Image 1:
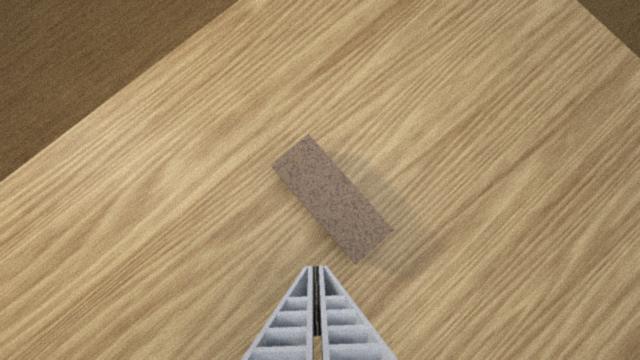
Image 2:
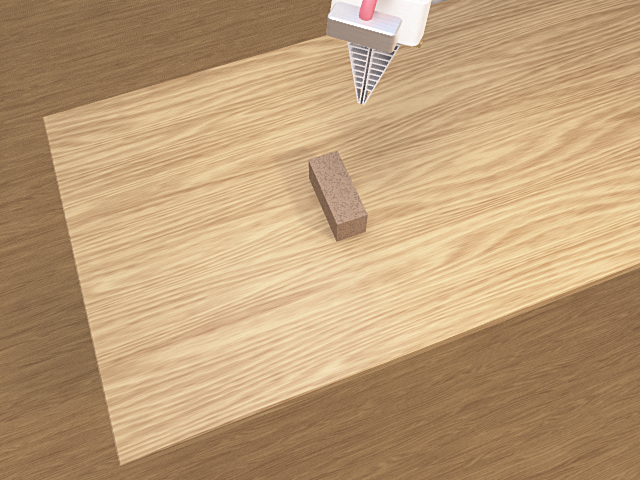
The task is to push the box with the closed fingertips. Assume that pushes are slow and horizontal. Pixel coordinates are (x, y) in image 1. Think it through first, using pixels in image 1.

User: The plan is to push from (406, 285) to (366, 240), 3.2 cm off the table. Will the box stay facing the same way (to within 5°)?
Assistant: Center of mass: (329, 199)
The line of the push goes through the center of mass.
That leaves almost no lever to turn it.
Answer: Yes.
